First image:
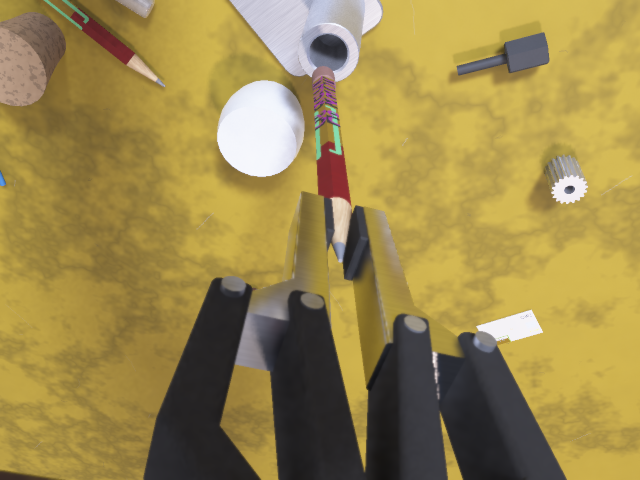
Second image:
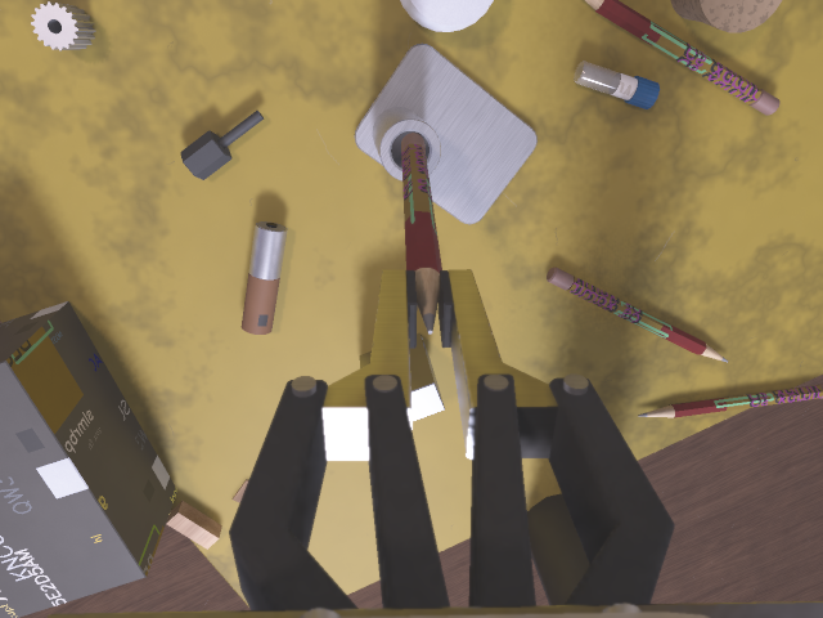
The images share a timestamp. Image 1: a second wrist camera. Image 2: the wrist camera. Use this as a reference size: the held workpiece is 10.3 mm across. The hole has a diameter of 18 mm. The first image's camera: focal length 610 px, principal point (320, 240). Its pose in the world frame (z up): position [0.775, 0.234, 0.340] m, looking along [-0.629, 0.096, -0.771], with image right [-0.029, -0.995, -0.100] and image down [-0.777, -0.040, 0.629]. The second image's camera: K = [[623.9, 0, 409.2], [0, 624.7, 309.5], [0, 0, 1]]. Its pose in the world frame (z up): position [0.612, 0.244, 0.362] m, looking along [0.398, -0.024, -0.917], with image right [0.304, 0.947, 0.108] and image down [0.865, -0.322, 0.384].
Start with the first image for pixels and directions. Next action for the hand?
Swing the held workpiece's rear end 5 degrees left and 9 degrees to the far side, pivoting on its leading end. Shift the held workpiece 5.2 mm to the near side. Then push it straight in.
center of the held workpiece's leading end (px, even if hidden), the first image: (323, 76)
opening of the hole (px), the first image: (328, 54)
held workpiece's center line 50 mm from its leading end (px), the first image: (326, 116)
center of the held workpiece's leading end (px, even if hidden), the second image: (412, 143)
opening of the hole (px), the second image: (410, 151)
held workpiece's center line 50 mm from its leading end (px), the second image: (416, 184)
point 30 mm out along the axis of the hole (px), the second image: (418, 162)
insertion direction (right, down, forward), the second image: [-0.11, -0.38, 0.92]
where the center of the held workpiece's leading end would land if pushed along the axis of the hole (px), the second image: (409, 139)
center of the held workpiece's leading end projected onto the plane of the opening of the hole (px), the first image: (325, 64)

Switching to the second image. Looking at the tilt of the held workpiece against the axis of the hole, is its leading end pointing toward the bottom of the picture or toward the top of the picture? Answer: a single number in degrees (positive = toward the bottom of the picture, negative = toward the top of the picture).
-9

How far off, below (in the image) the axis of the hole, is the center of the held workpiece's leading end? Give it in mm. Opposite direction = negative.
-5.2

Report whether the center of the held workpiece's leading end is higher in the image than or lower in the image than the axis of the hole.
higher
